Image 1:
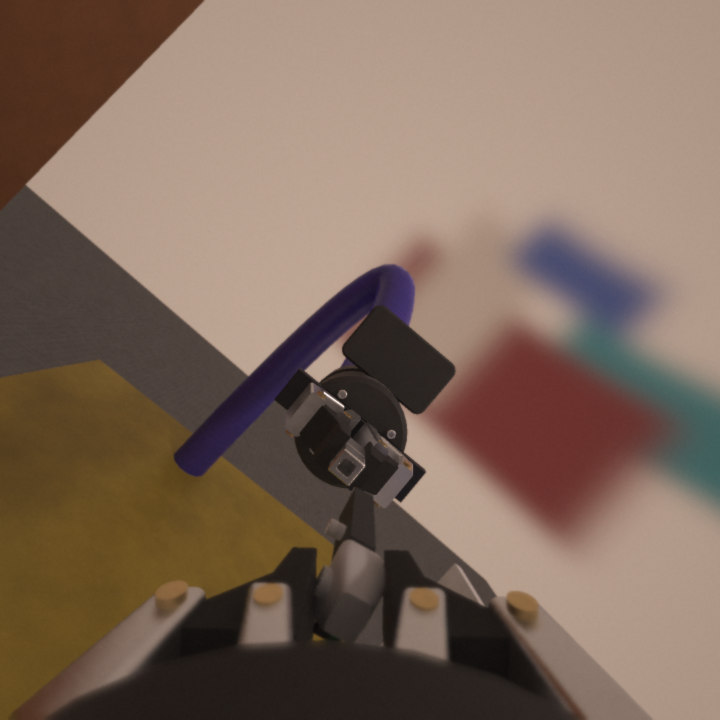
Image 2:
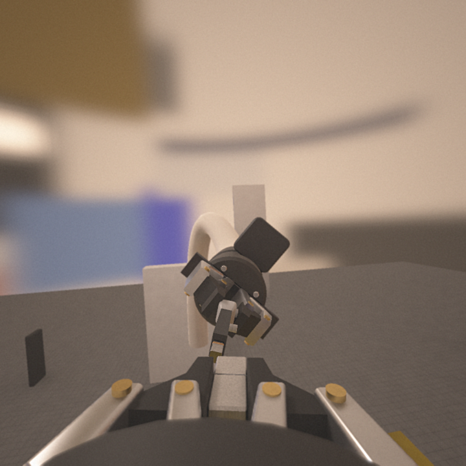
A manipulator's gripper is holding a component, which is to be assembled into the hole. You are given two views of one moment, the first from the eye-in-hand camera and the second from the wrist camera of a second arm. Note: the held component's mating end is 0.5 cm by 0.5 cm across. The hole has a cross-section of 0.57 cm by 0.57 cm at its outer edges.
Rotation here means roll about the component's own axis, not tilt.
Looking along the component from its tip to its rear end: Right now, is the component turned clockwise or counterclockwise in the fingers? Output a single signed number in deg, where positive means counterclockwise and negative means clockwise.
27
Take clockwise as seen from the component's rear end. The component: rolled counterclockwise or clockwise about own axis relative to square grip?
clockwise
